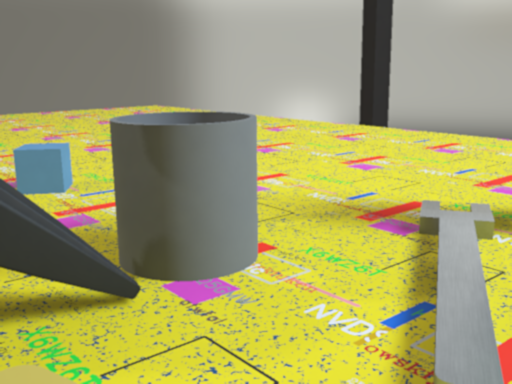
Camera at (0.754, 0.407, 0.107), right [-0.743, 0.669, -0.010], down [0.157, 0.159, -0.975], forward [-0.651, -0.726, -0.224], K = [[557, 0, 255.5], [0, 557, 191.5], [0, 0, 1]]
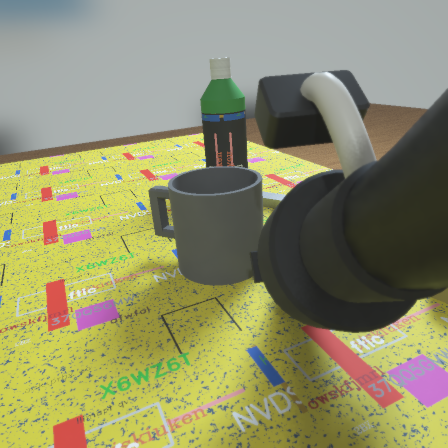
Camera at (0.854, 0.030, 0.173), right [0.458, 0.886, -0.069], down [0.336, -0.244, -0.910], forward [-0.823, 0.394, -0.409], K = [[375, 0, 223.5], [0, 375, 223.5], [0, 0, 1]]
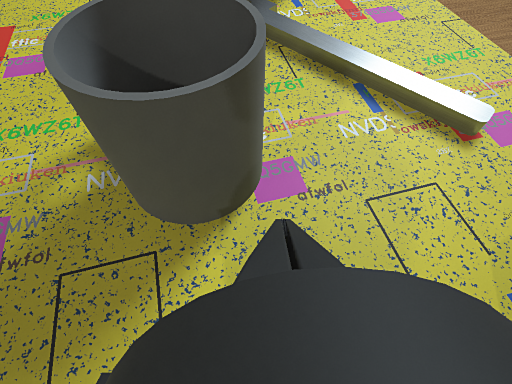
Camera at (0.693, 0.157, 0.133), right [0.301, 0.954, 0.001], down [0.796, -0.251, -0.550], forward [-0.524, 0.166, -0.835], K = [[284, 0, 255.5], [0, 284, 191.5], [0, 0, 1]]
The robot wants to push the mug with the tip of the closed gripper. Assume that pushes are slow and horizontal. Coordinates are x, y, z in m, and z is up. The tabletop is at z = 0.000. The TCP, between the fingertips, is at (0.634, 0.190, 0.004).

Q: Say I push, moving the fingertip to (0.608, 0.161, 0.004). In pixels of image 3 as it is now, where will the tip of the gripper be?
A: (215, 196)

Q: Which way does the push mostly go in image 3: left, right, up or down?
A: left

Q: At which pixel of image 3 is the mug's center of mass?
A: (176, 118)

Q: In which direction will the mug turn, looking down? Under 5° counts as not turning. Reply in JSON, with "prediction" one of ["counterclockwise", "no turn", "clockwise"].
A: {"prediction": "clockwise"}
